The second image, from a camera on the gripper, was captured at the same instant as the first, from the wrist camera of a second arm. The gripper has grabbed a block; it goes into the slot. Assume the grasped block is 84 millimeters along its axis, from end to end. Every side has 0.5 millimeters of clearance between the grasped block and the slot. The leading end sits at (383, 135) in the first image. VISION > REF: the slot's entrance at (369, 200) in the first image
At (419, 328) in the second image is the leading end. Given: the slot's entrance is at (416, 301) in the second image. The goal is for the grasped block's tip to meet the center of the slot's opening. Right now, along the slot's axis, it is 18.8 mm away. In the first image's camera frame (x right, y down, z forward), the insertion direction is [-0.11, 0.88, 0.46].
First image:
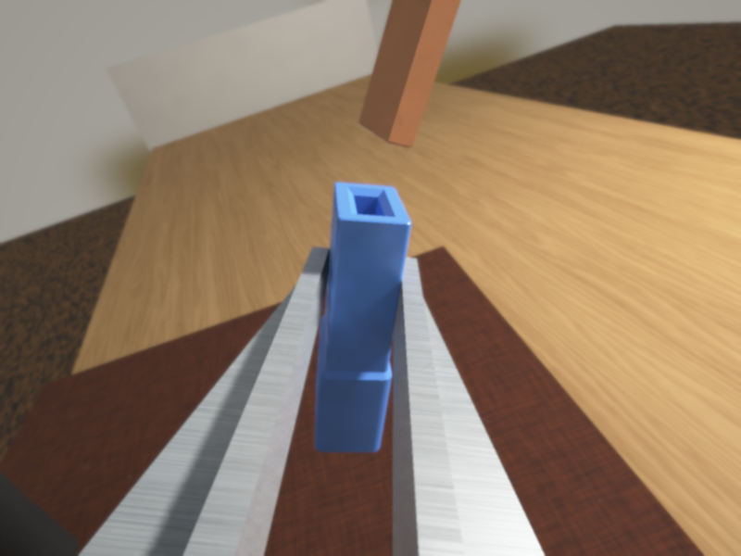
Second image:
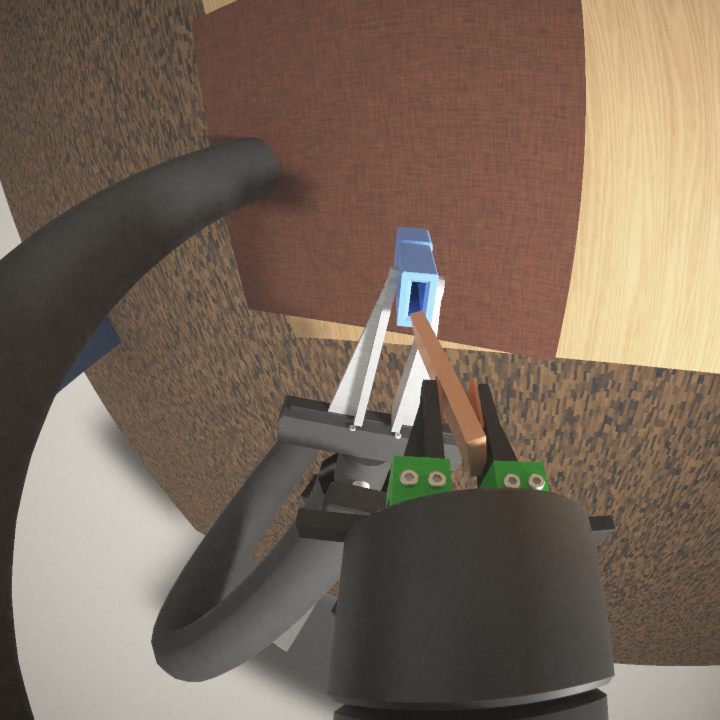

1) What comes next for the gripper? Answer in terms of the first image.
Swing the block's back end 11° left and 2° toward the camera, pivoting on its leading end. Roll it 17° clockwise, as seen from its back end. Move the block 2 mm left and 5 mm away from the camera. Then guide it straight in.
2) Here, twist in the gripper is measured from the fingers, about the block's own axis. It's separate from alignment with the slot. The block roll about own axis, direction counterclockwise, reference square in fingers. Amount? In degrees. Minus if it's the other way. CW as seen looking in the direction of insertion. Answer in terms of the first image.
17
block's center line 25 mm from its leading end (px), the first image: (416, 26)
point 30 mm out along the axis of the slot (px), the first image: (382, 85)
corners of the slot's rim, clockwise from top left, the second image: (411, 282), (426, 284), (421, 318), (407, 317)
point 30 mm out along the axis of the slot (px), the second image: (420, 330)
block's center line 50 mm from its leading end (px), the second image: (449, 393)
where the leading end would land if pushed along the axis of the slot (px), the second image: (417, 310)
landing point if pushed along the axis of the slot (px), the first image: (374, 207)
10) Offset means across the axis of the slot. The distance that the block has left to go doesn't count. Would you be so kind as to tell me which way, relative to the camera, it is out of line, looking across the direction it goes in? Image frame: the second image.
Away from the camera
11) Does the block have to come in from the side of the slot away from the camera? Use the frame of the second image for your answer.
Yes
